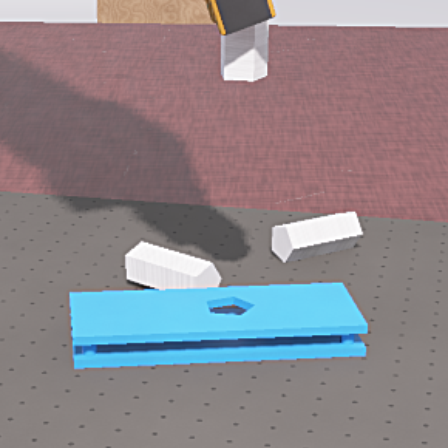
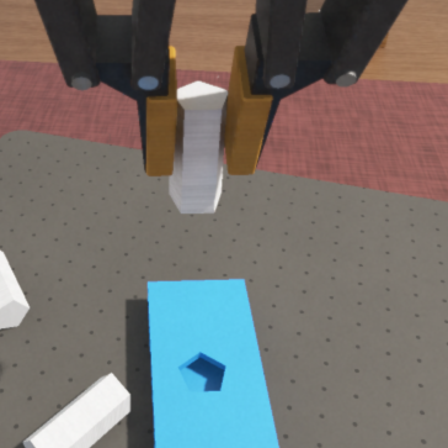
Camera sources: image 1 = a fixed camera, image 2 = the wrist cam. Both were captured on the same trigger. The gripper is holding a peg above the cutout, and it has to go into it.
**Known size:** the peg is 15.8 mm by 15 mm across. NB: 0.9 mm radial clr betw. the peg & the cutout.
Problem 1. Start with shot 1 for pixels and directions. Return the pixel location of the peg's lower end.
[242, 75]
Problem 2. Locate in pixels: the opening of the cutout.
[229, 306]
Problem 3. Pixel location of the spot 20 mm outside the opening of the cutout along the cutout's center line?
[230, 252]
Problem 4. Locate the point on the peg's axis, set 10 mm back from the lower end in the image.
[243, 44]
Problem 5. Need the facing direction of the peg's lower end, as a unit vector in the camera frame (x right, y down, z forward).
[-0.01, 0.89, 0.46]
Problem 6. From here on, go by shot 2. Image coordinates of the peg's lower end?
[195, 198]
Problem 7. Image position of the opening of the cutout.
[202, 373]
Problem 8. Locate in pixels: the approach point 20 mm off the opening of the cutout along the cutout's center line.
[205, 337]
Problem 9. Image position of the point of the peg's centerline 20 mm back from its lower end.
[198, 144]
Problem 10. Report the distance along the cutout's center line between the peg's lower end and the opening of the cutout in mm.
79.5 mm
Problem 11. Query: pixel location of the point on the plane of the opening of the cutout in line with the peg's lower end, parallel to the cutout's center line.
[187, 364]
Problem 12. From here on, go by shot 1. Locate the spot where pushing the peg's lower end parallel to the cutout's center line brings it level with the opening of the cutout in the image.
[237, 299]
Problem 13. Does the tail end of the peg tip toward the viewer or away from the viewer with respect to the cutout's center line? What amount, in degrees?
0 degrees
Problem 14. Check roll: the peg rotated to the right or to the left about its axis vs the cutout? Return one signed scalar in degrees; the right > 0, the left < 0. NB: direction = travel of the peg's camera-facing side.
-1
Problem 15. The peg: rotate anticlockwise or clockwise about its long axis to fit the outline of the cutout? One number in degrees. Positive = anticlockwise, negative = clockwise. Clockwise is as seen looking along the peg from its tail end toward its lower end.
+1
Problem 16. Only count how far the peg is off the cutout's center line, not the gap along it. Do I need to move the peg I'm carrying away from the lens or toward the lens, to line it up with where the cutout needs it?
I need to move it toward the lens.
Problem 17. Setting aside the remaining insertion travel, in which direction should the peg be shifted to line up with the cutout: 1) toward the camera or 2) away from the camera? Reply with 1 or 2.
1
